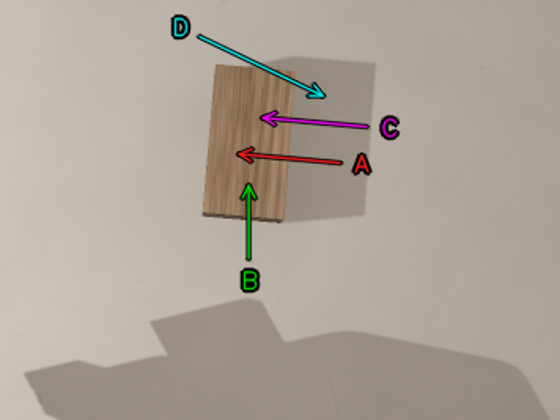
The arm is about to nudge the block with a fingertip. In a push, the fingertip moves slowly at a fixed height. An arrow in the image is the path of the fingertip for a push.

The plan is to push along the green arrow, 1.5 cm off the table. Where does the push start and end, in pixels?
From (248, 259) to (248, 185)

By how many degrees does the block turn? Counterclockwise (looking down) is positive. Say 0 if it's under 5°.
0
